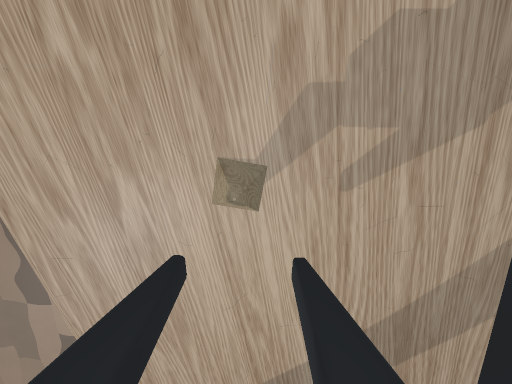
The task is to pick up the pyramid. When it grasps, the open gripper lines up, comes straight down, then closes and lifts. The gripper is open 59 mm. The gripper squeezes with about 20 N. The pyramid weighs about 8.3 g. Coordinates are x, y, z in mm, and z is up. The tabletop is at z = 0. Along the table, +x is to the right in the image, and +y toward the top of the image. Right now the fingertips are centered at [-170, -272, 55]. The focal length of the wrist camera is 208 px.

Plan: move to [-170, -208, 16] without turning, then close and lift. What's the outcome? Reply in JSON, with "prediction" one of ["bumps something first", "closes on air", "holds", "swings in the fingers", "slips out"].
{"prediction": "closes on air"}
